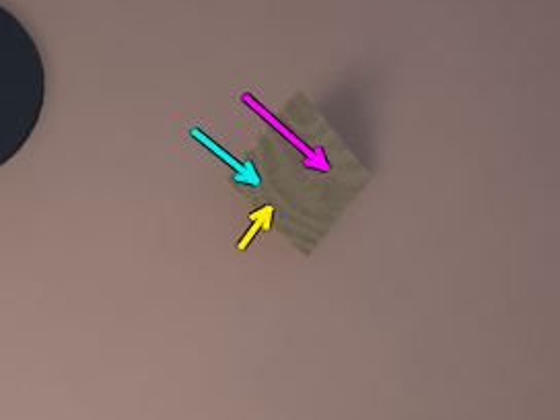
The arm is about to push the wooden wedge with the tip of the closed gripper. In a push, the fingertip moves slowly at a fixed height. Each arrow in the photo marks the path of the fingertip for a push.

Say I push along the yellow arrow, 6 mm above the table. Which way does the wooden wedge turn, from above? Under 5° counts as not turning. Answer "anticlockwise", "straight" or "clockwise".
straight
